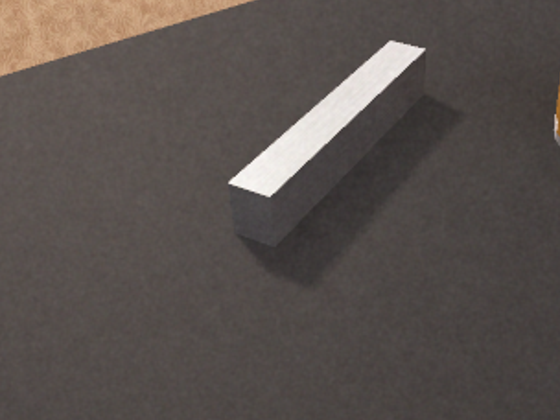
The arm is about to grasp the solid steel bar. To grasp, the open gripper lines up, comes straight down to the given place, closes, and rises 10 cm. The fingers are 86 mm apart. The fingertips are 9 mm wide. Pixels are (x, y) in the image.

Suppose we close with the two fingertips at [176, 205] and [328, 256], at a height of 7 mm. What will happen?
It swings in the fingers, since they grip too far from its center of mass.
